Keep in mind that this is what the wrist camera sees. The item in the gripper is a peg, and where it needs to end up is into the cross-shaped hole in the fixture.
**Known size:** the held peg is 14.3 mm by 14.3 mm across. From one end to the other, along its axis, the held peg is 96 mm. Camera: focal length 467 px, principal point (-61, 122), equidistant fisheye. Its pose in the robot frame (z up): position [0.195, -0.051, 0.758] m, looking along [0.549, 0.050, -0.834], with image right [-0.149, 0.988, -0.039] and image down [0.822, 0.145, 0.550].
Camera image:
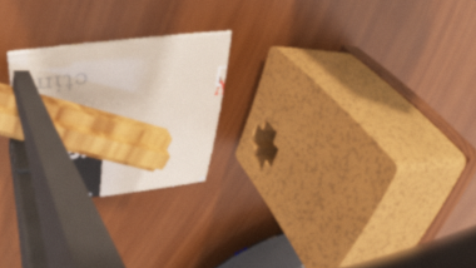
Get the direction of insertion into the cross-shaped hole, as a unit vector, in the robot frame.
[-0.18, 0.98, 0.00]
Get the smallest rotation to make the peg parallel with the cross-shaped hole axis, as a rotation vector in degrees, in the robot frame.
[-4, -1, 14]
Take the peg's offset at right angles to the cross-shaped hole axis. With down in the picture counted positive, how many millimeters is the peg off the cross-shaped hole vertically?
1 mm
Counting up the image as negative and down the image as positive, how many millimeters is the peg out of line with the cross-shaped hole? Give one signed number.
+1 mm
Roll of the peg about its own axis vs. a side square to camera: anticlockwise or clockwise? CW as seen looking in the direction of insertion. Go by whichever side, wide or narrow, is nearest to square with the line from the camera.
clockwise
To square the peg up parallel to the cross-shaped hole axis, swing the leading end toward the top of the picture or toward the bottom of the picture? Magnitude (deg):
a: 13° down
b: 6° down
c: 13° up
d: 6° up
c
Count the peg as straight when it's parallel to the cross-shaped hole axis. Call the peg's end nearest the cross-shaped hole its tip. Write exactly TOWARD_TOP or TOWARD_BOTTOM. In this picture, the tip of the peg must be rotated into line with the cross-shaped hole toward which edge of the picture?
TOWARD_TOP
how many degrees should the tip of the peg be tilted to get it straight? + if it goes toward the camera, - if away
+6°
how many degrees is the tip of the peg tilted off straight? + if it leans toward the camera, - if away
-6°
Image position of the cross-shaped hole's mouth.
(263, 145)
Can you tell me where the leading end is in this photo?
(162, 151)
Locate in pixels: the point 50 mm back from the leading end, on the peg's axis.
(24, 115)
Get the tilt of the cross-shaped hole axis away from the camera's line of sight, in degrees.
53°
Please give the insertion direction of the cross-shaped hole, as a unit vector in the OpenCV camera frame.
[1.00, 0.00, -0.05]
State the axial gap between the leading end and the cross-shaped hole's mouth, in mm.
44 mm
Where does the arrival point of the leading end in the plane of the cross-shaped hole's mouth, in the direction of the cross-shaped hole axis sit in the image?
(263, 148)
